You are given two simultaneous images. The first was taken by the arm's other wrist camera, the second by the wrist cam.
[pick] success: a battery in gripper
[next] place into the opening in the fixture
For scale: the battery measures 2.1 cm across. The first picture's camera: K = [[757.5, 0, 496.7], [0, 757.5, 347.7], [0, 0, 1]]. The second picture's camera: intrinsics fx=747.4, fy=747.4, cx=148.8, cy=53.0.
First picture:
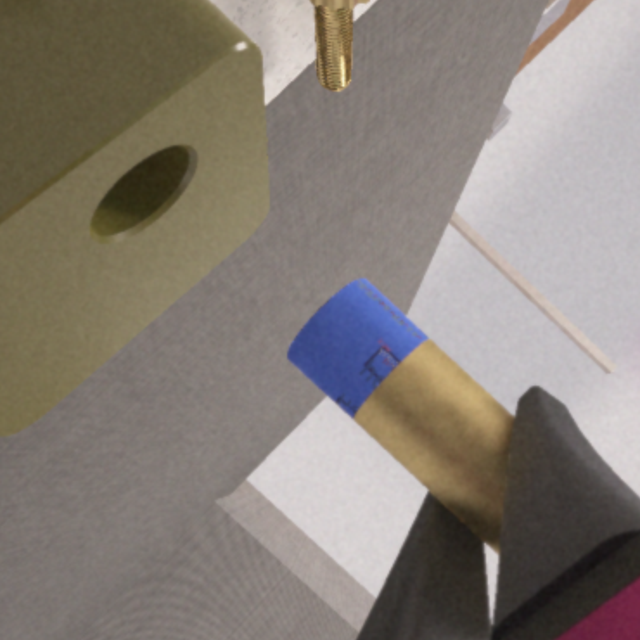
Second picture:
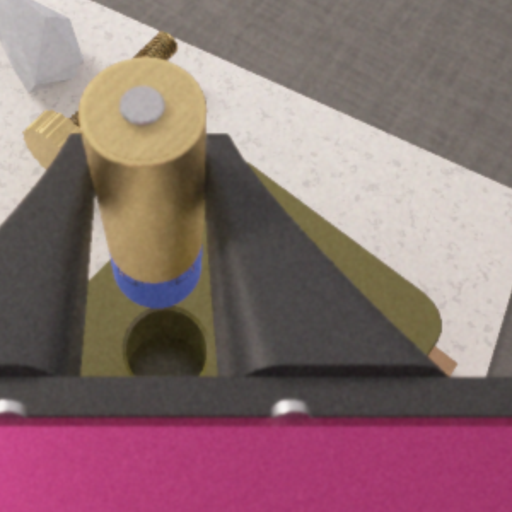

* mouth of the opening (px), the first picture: (146,195)
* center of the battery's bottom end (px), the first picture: (326,317)
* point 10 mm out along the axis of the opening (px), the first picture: (187,233)
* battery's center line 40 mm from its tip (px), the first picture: (481,461)
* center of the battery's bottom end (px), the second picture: (157,264)
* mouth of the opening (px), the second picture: (166,348)
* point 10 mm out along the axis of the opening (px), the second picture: (167,335)
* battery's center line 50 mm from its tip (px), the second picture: (147,165)
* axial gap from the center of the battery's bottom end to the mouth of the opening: 37.6 mm
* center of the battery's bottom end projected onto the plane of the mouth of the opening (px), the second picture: (156,322)
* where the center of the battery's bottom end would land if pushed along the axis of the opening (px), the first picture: (178,179)
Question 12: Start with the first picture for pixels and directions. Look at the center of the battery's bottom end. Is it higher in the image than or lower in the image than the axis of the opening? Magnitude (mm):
higher, 6.1 mm
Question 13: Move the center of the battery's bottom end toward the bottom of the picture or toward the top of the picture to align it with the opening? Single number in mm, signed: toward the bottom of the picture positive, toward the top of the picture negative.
+6.1
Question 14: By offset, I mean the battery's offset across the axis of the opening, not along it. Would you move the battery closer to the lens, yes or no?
Yes
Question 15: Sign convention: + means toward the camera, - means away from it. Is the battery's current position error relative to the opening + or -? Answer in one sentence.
The error is -.
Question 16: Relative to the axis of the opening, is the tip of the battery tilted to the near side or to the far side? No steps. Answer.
far side
